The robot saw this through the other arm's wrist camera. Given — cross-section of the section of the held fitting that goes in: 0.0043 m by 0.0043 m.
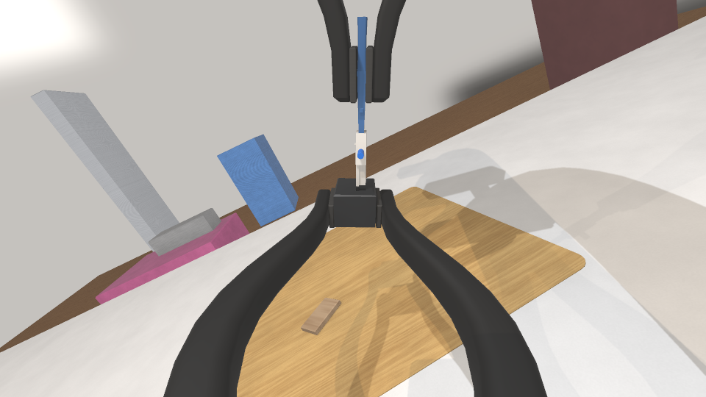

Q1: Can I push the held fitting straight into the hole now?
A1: Yes. It's lined up and straight, so slide it straight in.
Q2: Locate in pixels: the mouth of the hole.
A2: (360, 189)
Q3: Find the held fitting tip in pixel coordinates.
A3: (360, 184)
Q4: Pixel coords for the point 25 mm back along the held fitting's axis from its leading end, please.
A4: (361, 128)
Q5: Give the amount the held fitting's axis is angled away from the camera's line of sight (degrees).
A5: 68.6°
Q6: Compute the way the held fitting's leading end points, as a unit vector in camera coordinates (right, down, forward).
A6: [0.00, 0.91, 0.41]
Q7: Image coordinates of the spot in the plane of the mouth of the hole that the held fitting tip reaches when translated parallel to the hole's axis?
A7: (360, 189)
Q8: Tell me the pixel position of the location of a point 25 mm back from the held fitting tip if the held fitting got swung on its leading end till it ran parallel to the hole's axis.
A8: (361, 128)
